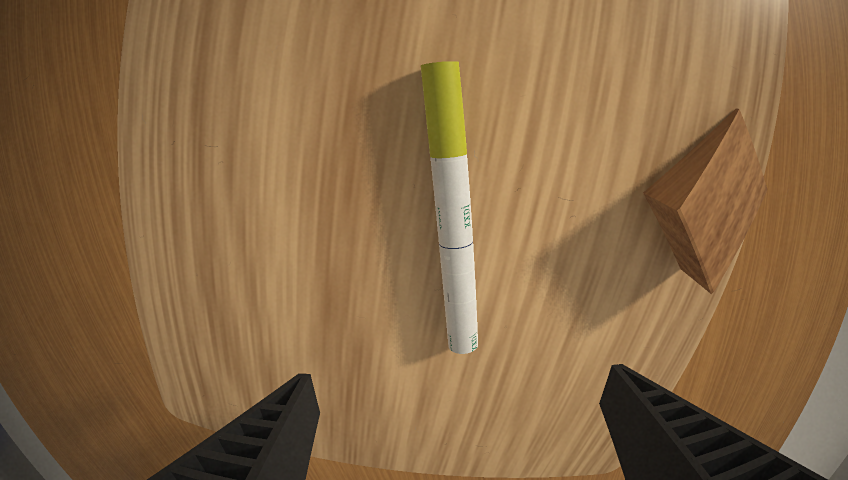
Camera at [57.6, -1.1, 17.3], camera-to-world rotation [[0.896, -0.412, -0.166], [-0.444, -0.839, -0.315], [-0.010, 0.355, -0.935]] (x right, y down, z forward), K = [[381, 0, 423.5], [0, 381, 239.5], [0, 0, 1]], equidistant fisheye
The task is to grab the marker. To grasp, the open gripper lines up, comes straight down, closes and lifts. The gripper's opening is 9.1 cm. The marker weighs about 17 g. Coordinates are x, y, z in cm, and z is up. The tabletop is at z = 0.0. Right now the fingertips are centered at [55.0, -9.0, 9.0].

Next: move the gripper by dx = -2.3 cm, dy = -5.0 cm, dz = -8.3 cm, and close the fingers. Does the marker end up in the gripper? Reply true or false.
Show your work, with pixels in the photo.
Open fingertips: [369, 364] and [530, 360]
Their height above the table: 0.7 cm
Way in: clear.
Between the pads: nothing. They close 0.5 cm to the side of it.
Answer: false

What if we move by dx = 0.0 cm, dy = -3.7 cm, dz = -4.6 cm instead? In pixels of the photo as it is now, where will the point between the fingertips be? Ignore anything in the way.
[489, 377]

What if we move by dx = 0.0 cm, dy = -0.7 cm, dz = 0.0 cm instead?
[472, 412]

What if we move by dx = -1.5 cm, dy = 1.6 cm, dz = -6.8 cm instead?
[406, 274]

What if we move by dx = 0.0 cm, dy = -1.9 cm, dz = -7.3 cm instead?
[468, 316]
